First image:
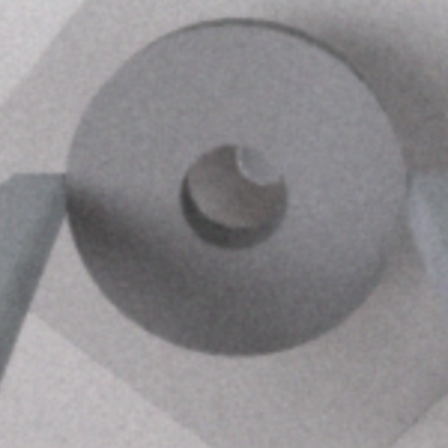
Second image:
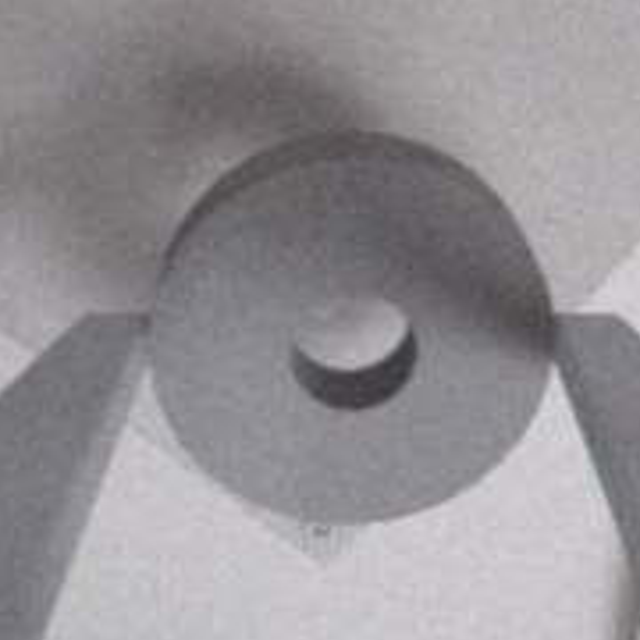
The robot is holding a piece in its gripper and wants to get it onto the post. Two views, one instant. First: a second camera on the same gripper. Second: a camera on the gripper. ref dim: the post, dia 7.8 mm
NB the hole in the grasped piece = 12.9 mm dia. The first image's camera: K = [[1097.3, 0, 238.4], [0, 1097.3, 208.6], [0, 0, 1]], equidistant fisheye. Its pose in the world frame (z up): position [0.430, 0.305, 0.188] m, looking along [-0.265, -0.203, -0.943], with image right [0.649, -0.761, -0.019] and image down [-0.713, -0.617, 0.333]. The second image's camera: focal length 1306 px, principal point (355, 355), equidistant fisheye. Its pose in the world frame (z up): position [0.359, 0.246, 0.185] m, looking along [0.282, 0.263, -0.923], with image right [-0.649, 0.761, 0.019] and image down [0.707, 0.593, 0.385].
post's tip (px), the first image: (266, 158)
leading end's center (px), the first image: (238, 178)
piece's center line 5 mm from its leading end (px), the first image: (236, 188)
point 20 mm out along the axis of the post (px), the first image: (266, 208)
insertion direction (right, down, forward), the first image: [0.02, -0.33, 0.94]
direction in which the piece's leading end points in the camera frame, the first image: [0.06, -0.27, 0.96]
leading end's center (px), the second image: (348, 315)
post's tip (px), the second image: (316, 287)
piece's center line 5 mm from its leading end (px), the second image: (351, 335)
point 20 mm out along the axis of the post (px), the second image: (314, 356)
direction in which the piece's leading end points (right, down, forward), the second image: [-0.06, -0.44, 0.90]
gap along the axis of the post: 8.8 mm
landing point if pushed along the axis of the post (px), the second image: (347, 287)
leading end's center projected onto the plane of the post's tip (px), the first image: (239, 158)
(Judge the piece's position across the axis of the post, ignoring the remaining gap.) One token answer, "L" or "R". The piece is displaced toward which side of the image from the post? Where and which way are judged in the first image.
L
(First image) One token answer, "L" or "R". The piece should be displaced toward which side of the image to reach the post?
R
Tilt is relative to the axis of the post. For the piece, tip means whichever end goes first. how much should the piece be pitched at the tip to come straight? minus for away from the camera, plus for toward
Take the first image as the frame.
+4°
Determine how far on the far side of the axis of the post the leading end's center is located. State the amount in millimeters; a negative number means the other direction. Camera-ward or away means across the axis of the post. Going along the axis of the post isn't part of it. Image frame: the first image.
0.1
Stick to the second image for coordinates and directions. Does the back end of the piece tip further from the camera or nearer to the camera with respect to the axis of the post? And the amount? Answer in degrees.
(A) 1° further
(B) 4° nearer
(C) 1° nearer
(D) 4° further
D
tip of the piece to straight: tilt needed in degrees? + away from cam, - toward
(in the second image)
+4°
